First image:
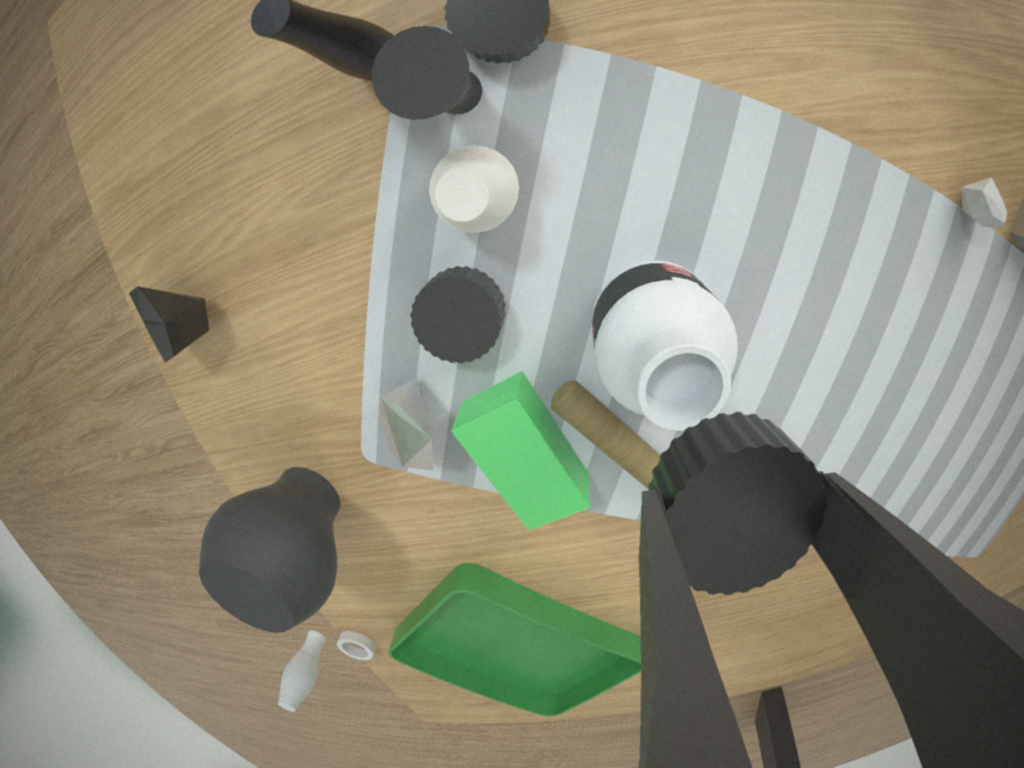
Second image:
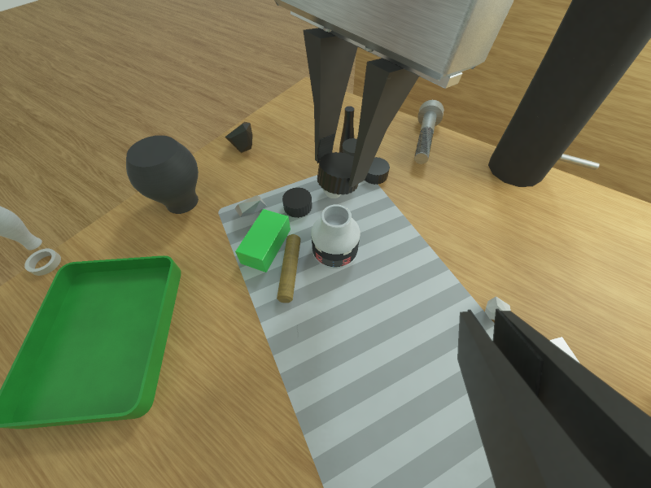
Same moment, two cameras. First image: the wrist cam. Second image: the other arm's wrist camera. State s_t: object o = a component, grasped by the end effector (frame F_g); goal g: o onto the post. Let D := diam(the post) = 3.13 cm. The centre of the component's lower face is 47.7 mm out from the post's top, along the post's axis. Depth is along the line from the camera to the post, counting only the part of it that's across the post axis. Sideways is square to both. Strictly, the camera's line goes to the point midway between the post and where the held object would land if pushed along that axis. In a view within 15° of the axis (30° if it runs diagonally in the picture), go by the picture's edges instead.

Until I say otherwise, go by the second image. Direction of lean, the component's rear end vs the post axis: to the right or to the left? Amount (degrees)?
7° right

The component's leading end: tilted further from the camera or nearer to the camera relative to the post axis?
Nearer

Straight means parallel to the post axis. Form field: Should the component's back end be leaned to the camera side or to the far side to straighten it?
The back end should be leaned 6° to the camera side.
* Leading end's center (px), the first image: [724, 486]
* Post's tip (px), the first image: [684, 390]
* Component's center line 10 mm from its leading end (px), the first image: [737, 508]
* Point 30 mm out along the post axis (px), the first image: [707, 444]
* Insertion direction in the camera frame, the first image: [0.10, -0.46, 0.88]
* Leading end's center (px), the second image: [337, 180]
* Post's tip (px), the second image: [336, 215]
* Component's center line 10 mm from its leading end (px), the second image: [339, 171]
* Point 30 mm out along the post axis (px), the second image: [337, 195]
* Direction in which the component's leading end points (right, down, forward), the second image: [-0.13, 0.64, 0.76]
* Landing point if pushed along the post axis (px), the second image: [336, 215]
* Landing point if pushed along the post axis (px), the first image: [685, 389]
